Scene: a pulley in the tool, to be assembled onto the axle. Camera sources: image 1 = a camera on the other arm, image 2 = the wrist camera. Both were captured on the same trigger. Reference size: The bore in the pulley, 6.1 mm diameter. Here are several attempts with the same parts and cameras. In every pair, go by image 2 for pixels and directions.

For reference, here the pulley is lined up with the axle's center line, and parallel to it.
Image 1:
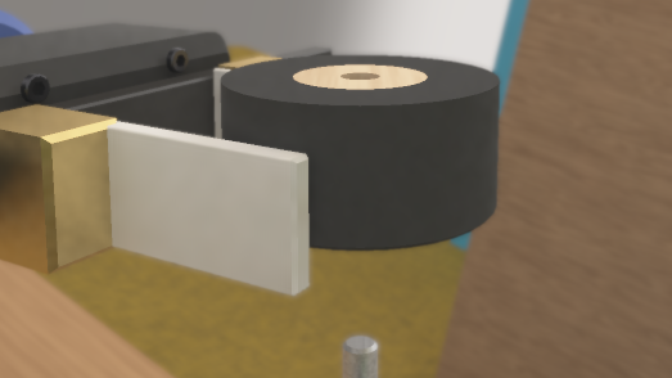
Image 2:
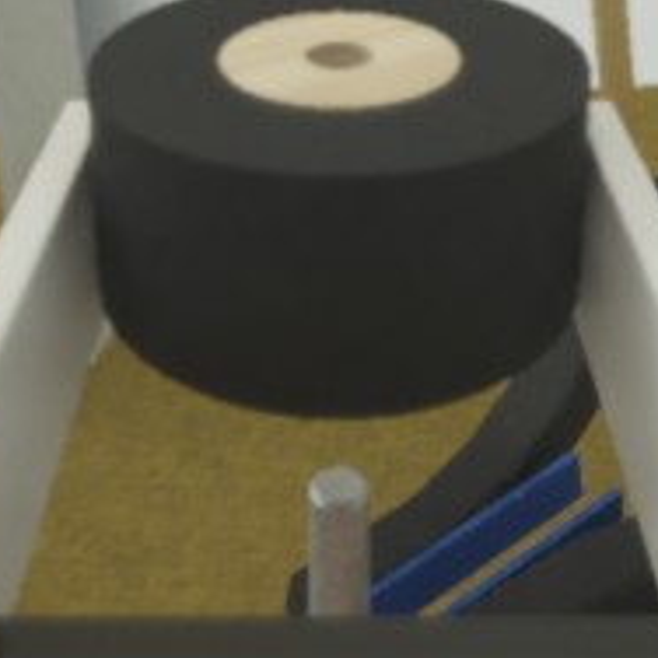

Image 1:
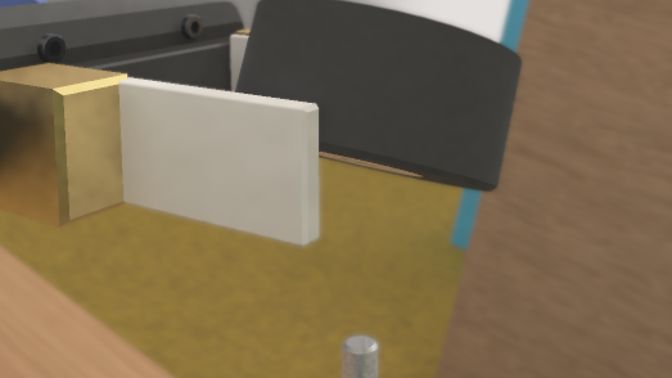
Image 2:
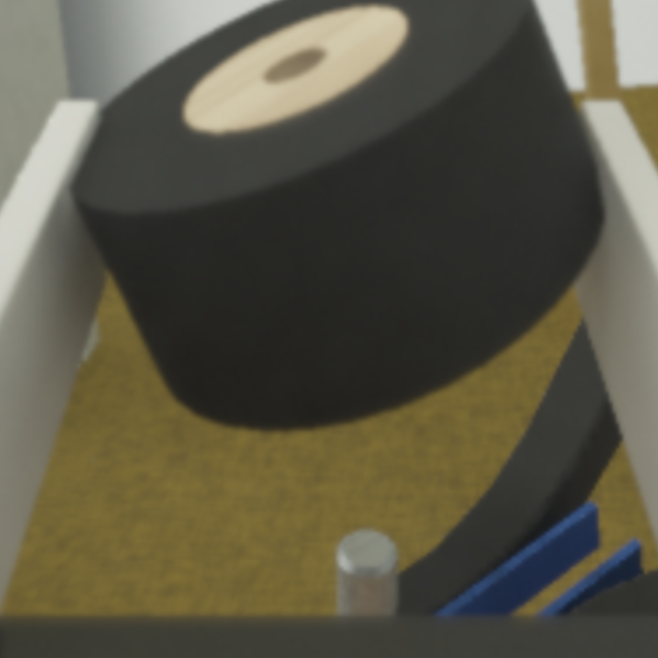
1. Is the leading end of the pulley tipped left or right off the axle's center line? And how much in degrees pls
Right, 22 degrees
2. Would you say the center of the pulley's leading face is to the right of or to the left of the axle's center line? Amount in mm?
Right, 1.0 mm
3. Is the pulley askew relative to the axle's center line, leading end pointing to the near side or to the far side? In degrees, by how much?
0 degrees
